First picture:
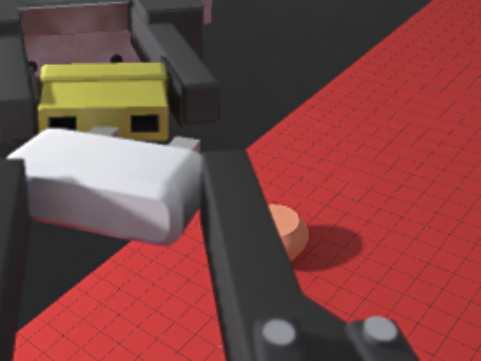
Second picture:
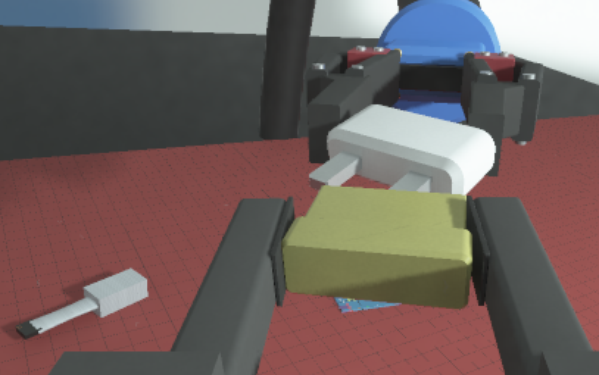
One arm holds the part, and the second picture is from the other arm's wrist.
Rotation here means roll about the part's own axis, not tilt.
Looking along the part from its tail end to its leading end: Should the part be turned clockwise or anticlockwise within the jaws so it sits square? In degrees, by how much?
1° anticlockwise
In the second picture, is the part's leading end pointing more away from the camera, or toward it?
Toward
